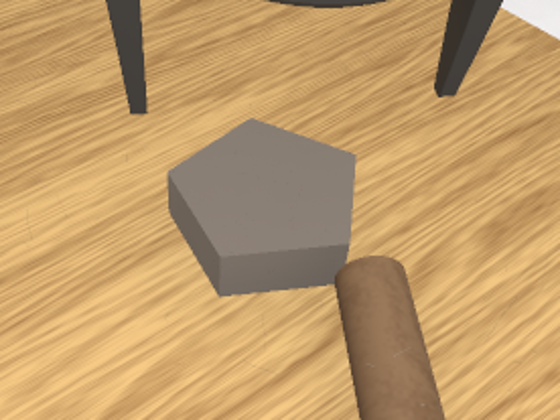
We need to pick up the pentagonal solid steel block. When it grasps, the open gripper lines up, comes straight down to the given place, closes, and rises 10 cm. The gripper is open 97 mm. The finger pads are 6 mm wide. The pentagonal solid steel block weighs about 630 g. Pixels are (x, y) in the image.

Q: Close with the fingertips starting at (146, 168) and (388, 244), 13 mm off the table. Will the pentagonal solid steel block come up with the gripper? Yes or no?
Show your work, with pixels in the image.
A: Way in: clear.
The fingers overlap it by 10 mm from their tips.
Width at the pads: 68 mm
Once gripped, the pads press on it about 20° from head-on.
Weight: about 630 g
Center of mass: (266, 206), 2 mm horizontally from the middle of where it's gripped
The pads can hold that.
Answer: Yes
